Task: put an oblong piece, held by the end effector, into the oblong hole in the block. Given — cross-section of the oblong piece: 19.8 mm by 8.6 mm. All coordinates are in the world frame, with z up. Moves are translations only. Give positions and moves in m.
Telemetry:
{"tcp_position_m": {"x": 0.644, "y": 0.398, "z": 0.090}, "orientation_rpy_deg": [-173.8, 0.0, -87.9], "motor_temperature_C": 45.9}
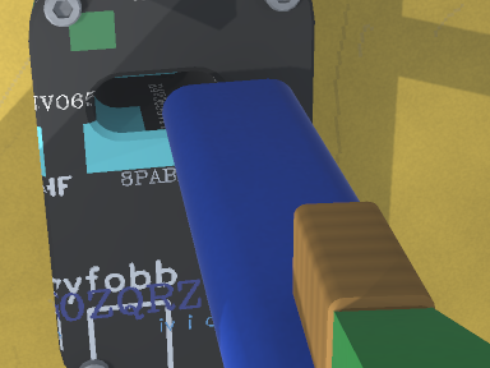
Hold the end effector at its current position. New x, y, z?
{"x": 0.644, "y": 0.398, "z": 0.090}
